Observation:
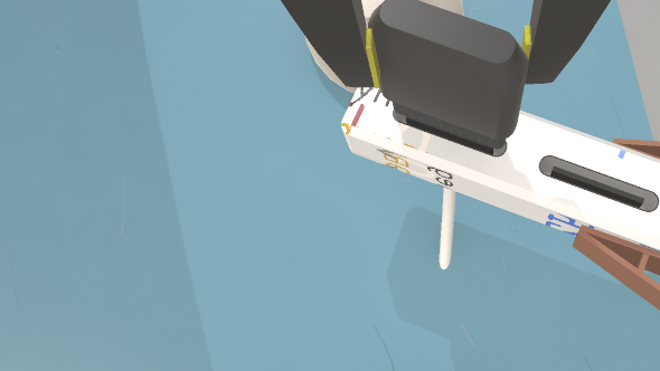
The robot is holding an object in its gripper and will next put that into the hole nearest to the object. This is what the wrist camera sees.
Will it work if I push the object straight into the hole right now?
Yes. It's lined up and straight, so slide it straight in.

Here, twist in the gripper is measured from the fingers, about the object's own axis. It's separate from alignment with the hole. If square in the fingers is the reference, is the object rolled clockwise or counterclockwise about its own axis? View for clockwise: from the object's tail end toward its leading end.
clockwise
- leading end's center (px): (449, 123)
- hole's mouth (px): (449, 129)
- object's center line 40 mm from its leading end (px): (447, 44)
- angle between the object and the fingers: 0°
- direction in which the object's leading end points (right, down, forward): [0.01, 0.25, 0.97]

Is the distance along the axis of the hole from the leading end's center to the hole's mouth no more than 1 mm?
no
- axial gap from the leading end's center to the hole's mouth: 0.0040 m
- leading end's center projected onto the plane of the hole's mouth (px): (449, 129)
